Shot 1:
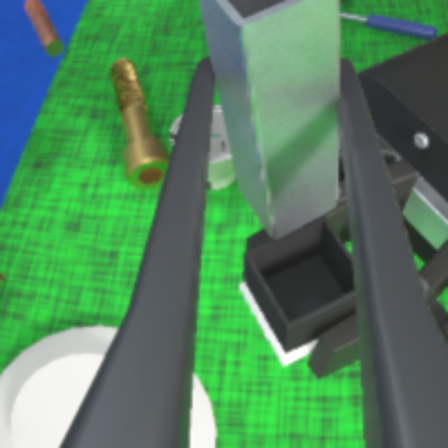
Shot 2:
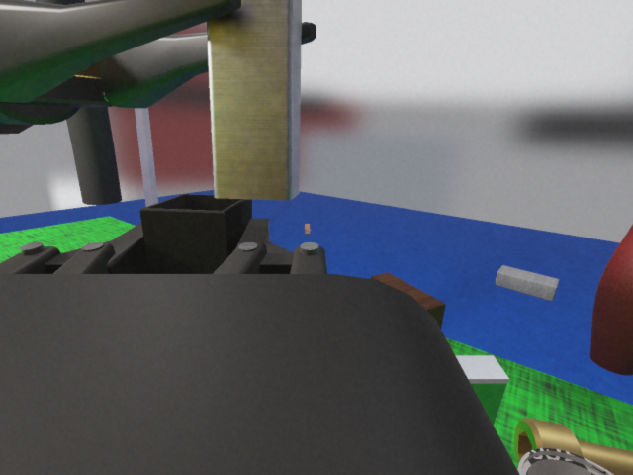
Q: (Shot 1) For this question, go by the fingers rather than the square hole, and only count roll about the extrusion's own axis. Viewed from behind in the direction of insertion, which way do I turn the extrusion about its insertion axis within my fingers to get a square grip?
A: Clockwise
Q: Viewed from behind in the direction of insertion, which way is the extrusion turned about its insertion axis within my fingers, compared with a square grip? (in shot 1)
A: Anticlockwise
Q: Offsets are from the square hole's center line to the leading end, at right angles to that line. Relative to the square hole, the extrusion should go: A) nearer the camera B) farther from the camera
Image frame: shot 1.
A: A
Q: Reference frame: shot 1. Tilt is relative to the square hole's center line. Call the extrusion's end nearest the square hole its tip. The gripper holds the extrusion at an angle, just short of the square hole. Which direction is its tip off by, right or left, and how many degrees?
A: Right, 4 degrees
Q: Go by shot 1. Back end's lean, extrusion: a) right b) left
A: b
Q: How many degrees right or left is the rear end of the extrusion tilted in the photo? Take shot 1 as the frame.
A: 4° left.
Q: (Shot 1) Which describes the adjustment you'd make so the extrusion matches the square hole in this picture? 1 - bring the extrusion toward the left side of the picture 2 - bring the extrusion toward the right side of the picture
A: 2
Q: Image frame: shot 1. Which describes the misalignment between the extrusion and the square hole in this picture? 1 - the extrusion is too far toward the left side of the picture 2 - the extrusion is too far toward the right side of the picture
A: 1
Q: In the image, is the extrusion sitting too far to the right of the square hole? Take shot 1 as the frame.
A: No
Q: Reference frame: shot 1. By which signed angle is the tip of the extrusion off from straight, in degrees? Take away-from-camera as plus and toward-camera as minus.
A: +2°
